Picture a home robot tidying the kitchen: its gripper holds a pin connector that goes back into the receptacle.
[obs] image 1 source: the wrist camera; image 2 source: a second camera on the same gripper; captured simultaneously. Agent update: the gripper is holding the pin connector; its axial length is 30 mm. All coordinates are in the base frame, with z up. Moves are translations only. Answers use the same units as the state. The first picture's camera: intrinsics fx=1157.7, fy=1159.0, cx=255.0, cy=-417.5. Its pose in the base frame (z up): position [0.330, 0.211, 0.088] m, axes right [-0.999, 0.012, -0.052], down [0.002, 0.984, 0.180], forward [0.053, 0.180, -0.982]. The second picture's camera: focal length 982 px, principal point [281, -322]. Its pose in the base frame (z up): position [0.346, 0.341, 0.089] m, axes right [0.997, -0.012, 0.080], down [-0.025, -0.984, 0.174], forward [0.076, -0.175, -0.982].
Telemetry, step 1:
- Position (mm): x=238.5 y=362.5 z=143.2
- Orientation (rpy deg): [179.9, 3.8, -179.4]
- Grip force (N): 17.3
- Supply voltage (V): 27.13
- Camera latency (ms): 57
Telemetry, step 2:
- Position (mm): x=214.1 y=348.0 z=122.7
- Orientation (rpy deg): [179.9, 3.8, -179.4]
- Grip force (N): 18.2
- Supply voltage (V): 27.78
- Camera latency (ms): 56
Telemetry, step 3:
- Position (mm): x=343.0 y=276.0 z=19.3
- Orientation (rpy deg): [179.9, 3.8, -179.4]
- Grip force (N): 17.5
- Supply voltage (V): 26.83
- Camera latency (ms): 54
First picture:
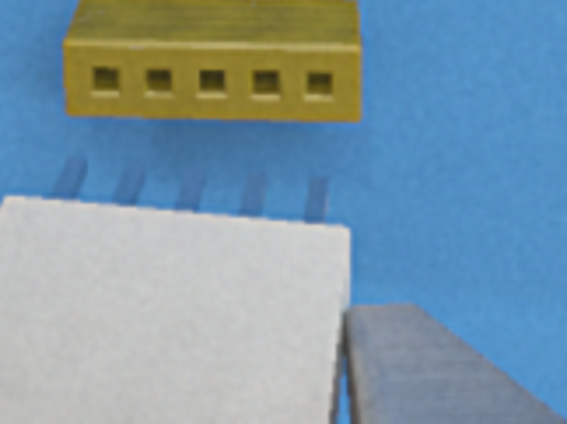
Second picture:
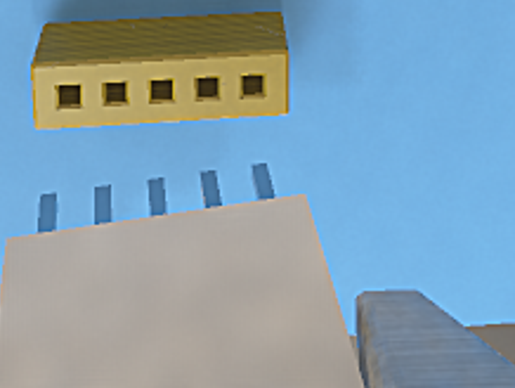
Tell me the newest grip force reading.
17.5 N
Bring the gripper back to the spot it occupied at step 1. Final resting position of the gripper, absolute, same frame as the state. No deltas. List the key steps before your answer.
Now at x=343.0 y=276.0 z=19.3
Move by x=-104.5 y=86.5 z=123.9
x: 343.0 - 104.5 = 238.5
y: 276.0 + 86.5 = 362.5
z: 19.3 + 123.9 = 143.2
Final answer: x=238.5 y=362.5 z=143.2
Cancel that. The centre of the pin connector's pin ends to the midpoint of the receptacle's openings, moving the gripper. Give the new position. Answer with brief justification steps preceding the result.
Now at x=343.0 y=276.0 z=19.3
Move by x=0.0 y=1.1 z=-14.0
x: 343.0 + 0.0 = 343.0
y: 276.0 + 1.1 = 277.1
z: 19.3 - 14.0 = 5.3
Final answer: x=343.0 y=277.1 z=5.3
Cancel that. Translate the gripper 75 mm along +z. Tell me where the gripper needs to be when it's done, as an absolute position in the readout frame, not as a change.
x=343.0 y=276.0 z=94.3
